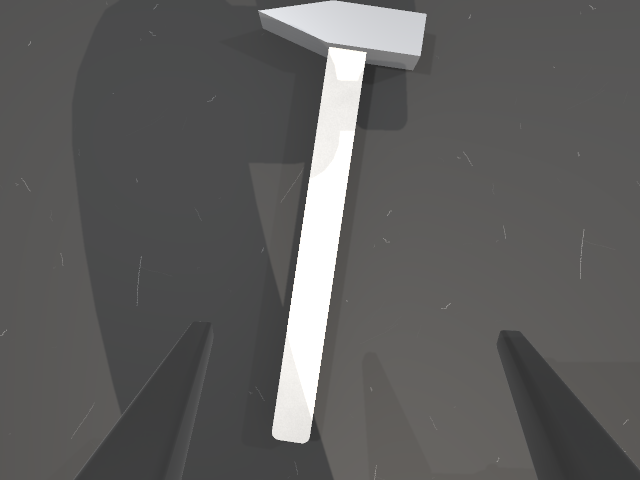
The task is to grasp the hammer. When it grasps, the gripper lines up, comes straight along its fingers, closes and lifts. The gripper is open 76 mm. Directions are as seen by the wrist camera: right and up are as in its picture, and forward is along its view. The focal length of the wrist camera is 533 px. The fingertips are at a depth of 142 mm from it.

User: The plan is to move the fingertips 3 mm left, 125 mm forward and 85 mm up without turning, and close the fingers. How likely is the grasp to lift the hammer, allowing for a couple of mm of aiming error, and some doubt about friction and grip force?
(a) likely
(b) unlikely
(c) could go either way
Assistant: c

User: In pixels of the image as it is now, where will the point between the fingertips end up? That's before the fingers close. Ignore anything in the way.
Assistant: (332, 119)

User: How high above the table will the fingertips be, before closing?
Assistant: 14 mm

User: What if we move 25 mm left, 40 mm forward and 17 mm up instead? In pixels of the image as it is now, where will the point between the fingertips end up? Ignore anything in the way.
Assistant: (274, 262)

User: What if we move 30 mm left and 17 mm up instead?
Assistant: (242, 270)

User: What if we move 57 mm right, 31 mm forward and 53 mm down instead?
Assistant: (524, 479)

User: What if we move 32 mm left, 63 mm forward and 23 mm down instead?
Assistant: (260, 365)

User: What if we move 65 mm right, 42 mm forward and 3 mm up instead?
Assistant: (534, 303)

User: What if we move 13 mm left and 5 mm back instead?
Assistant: (304, 337)

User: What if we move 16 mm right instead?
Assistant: (416, 334)

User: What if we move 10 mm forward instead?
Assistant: (353, 327)
